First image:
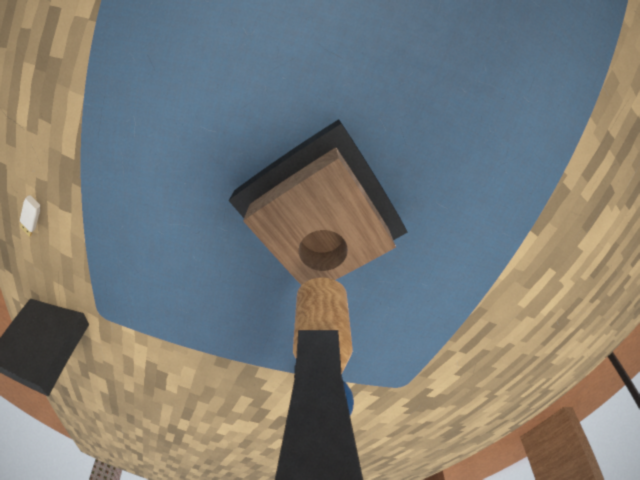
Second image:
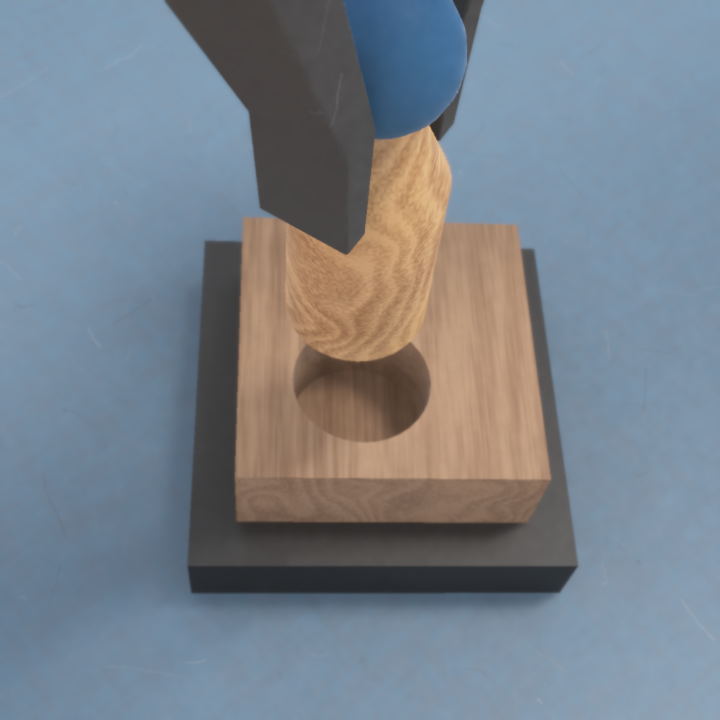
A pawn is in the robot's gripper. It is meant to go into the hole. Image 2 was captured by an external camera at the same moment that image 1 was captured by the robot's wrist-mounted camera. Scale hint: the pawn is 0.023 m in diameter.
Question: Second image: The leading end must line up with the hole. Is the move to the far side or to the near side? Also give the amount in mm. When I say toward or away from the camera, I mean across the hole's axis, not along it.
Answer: Far side, 3 mm

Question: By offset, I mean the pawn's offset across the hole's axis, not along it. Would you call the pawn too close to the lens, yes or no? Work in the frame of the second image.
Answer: Yes

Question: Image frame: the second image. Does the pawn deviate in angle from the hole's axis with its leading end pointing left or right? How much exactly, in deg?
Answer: Right, 1 degree

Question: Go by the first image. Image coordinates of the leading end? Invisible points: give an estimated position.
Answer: (321, 296)

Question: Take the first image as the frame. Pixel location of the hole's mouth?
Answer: (323, 251)

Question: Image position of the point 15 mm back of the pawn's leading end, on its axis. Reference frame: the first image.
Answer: (322, 319)

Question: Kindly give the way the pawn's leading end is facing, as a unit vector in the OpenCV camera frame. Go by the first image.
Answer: [-0.01, -0.54, 0.84]

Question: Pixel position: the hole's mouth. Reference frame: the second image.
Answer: (362, 380)

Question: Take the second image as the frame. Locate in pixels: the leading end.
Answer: (355, 302)

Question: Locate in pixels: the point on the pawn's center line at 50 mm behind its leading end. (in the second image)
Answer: (379, 79)

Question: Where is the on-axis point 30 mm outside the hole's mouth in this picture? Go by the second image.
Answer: (377, 289)

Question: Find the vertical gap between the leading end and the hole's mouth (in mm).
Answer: 30 mm

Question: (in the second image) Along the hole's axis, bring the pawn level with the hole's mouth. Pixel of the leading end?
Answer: (343, 393)

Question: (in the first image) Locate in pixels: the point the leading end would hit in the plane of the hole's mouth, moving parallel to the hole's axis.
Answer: (320, 258)

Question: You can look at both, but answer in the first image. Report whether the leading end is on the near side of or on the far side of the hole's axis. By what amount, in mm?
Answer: Far side, 4 mm

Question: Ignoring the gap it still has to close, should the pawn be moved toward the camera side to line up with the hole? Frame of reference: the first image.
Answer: Yes
